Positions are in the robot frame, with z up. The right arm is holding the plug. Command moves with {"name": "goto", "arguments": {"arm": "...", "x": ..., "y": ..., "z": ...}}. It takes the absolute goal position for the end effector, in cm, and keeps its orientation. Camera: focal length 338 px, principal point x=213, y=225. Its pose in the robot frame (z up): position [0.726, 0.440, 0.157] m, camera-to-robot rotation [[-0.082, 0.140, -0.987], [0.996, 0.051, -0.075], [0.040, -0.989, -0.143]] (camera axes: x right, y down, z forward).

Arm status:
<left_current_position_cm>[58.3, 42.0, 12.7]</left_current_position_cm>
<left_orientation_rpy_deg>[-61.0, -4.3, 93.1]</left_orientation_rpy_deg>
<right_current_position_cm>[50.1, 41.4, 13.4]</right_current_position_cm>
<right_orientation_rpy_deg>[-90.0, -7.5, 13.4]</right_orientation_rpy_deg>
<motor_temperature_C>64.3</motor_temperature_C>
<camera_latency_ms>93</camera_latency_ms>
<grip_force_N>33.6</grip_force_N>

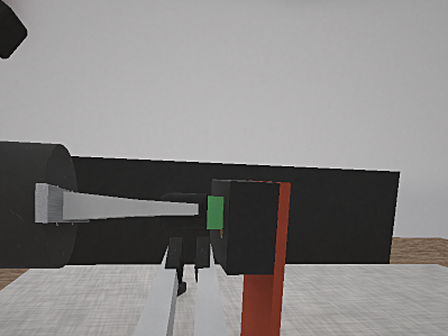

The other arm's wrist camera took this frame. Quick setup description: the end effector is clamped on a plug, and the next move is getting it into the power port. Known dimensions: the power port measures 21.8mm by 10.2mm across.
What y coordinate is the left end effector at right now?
42.0 cm

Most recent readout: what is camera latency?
93 ms
